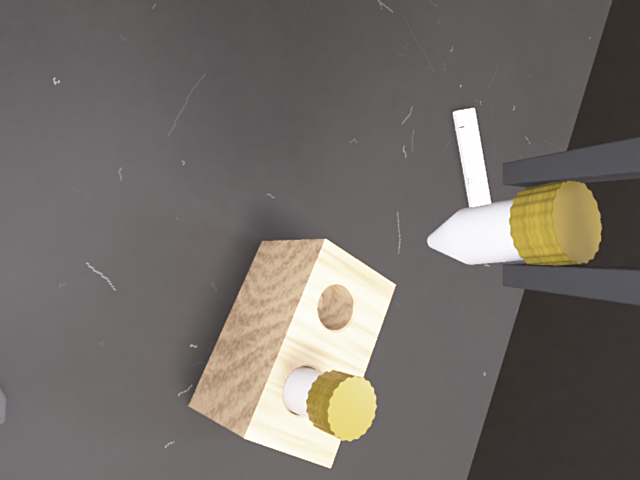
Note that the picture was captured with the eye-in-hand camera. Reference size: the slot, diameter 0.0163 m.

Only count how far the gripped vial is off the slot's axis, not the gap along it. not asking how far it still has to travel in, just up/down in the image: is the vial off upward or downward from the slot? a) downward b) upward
b

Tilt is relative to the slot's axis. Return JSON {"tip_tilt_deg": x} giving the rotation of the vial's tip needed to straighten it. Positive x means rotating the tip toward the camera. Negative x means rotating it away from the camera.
{"tip_tilt_deg": 3}

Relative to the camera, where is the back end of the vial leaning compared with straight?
Toward the camera

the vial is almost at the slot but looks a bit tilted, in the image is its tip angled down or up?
its tip is angled down.

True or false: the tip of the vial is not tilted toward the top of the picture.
True

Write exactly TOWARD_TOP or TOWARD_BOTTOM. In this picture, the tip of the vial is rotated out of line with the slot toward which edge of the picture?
TOWARD_BOTTOM
